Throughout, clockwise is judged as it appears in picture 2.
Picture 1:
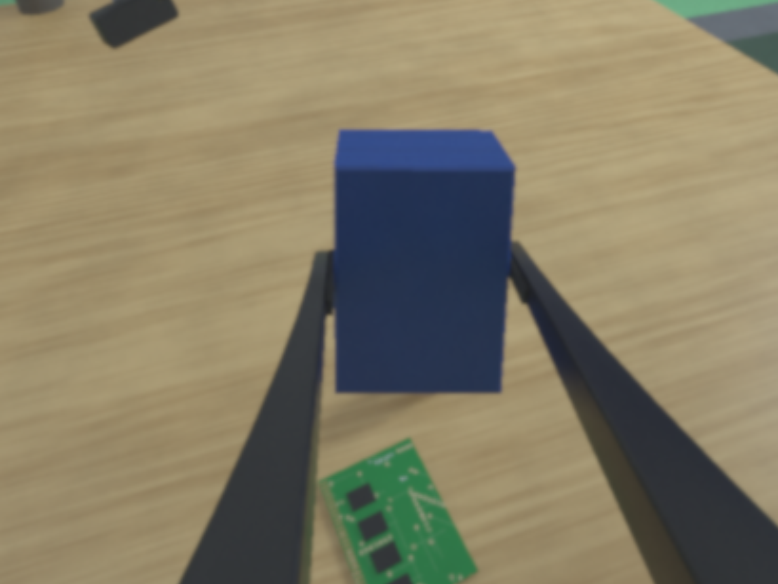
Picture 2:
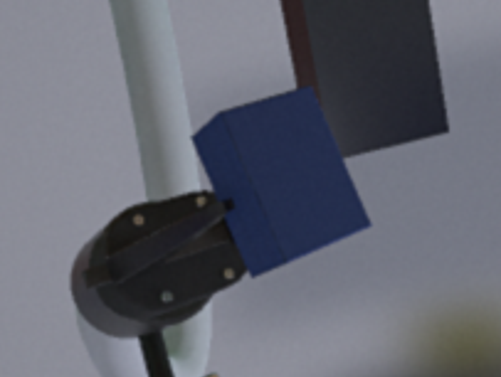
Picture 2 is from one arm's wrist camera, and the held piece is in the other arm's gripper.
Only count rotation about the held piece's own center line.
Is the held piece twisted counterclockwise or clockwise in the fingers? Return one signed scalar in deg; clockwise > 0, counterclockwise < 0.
-3
